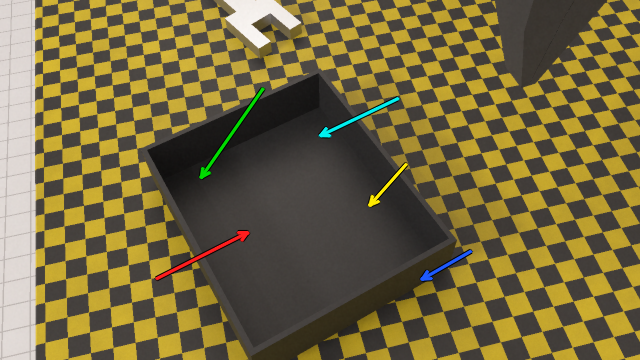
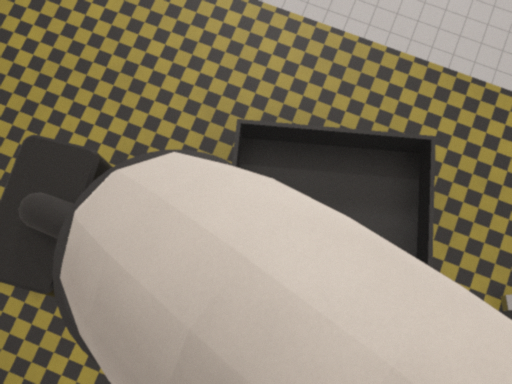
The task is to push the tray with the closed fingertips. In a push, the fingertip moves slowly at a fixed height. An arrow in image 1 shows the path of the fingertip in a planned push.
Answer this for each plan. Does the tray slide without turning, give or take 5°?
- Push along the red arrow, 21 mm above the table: Yes
